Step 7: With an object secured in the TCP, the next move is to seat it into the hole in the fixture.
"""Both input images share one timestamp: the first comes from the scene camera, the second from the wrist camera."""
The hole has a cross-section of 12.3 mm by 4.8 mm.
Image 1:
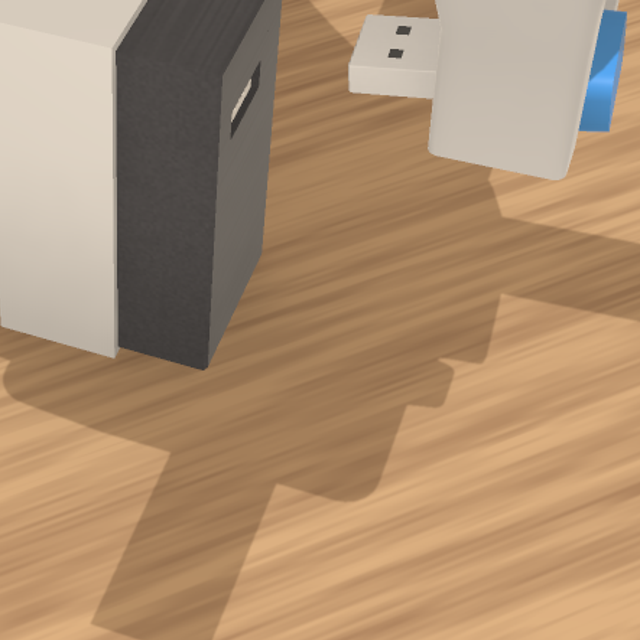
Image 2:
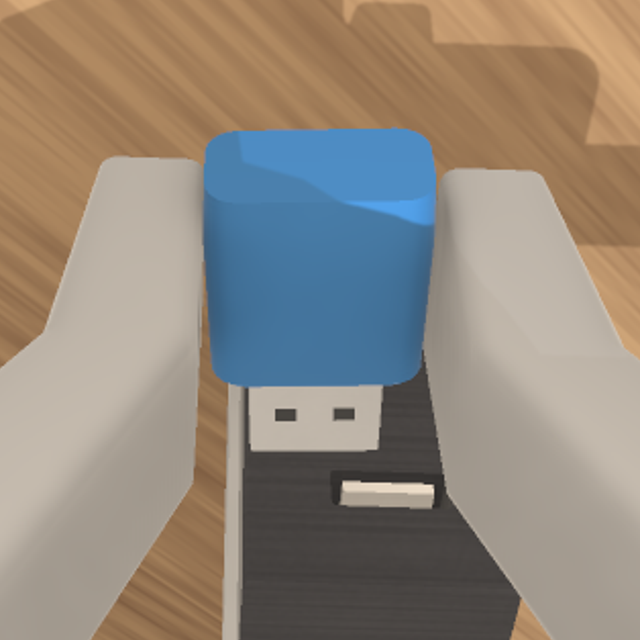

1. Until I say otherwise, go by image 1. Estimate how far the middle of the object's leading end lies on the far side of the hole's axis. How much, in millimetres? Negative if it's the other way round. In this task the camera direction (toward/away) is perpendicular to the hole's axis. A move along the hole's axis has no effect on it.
4.2
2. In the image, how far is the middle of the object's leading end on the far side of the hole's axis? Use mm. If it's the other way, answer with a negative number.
4.2
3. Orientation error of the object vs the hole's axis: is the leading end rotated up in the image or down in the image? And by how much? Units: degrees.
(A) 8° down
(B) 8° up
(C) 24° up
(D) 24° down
A
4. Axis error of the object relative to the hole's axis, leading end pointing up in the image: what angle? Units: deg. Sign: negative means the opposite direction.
-8
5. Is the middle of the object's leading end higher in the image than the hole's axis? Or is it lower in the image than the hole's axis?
Higher
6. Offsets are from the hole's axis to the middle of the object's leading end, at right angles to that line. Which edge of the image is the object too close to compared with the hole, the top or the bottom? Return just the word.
top
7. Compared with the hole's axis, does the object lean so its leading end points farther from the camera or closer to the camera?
Farther
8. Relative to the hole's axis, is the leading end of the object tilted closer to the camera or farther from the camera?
Farther
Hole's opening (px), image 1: (245, 99)
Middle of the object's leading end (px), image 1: (357, 52)
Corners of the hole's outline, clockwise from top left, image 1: (260, 58), (258, 87), (230, 141), (231, 113)
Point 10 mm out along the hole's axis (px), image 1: (317, 116)
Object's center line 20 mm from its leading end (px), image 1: (509, 63)
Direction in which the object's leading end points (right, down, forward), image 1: [-0.94, -0.13, 0.32]
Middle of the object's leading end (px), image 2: (313, 432)
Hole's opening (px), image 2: (389, 489)
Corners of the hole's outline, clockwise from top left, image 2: (329, 469), (445, 473), (451, 508), (332, 505)
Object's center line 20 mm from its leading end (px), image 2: (316, 287)
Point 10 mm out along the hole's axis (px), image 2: (400, 419)
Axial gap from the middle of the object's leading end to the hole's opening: 12.5 mm
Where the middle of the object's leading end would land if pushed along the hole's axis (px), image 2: (304, 521)
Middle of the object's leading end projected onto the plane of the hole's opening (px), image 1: (268, 33)
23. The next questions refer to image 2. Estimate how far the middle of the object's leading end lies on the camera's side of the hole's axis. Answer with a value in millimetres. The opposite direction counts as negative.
6.1
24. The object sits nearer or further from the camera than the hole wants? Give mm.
Nearer, 6.1 mm.
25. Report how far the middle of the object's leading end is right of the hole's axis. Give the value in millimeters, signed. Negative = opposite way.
-8.2
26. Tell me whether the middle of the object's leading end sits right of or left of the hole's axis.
Left
